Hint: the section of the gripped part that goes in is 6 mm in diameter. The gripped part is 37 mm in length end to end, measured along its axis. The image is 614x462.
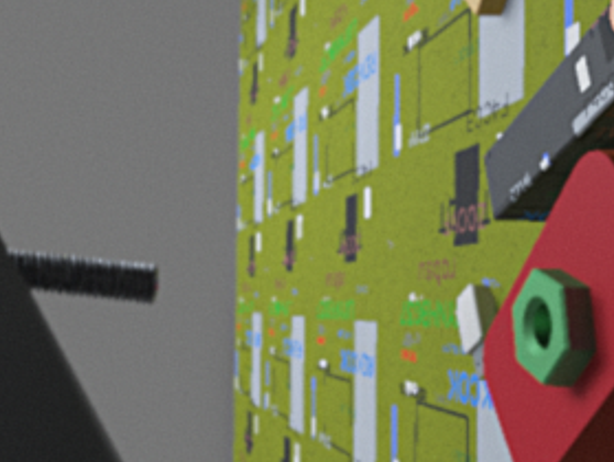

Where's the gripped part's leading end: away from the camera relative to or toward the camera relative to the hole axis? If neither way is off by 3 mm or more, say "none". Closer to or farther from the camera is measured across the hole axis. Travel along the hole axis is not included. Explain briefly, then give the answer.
Tip at (153, 284), hole at (536, 326)
Gap along the axis ≈ 54.2 mm
Pushed straight in, it lands at (553, 295)
Its miss has a component of 16.4 px toward the camera
Scale that way ≈ 3.54 px/mm
Offset = 16.4 / 3.54 = 4.6 mm
Answer: toward

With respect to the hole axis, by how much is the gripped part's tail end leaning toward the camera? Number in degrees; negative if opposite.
11

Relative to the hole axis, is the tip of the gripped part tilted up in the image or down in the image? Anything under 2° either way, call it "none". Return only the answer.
down

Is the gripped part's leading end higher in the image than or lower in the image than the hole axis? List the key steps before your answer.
Tip at (153, 284), hole at (536, 326)
Gap along the axis ≈ 54.2 mm
Pushed straight in, it lands at (553, 295)
Its miss has a component of 31.1 px up in the image
Scale that way ≈ 7.16 px/mm
Offset = 31.1 / 7.16 = 4.3 mm
Answer: higher

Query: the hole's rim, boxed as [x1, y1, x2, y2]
[525, 302, 548, 349]

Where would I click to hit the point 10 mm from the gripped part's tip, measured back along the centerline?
(85, 277)

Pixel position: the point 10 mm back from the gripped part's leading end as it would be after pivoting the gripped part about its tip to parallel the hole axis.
(83, 283)

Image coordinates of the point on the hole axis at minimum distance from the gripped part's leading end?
(150, 314)
